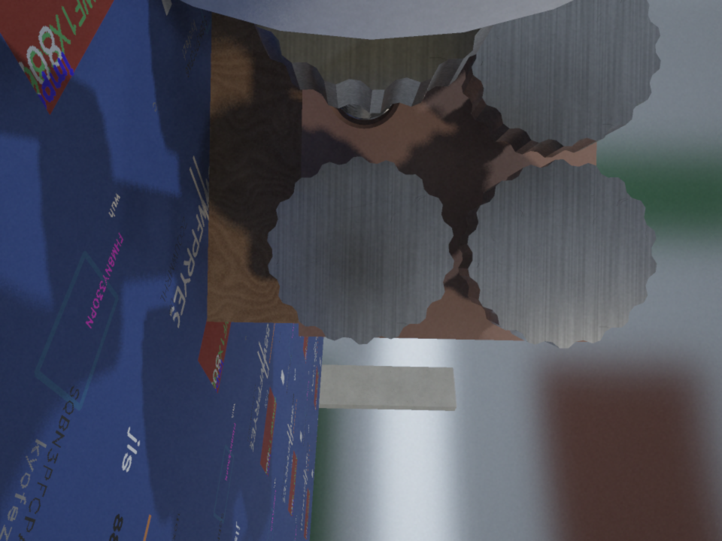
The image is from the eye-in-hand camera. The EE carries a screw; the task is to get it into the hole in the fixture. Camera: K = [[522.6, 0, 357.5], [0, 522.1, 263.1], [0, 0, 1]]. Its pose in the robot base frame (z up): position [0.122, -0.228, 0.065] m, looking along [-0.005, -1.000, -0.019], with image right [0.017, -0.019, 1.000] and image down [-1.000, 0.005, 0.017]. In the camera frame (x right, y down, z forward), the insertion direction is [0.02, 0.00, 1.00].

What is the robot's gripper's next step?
It's lined up and straight, so guide it straight in.

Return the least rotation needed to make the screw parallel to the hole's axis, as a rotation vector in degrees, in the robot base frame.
[-2, 0, -1]

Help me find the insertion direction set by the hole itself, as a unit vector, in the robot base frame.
[0.00, -1.00, 0.00]

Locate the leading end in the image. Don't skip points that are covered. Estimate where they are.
(364,90)

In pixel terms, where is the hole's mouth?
(364,91)

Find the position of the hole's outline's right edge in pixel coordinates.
(396,91)

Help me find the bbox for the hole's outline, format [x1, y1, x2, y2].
[332, 60, 396, 123]

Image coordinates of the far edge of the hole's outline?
(363,59)

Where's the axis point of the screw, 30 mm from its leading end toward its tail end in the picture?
(367,53)

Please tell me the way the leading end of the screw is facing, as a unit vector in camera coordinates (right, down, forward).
[-0.01, -0.02, 1.00]

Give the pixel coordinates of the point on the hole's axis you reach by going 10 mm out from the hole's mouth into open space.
(364,80)

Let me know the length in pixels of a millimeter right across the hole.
3.1

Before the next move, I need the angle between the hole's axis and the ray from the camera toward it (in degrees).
18°

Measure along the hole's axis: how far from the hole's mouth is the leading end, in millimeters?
1 mm

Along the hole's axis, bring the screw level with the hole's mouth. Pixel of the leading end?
(364,91)
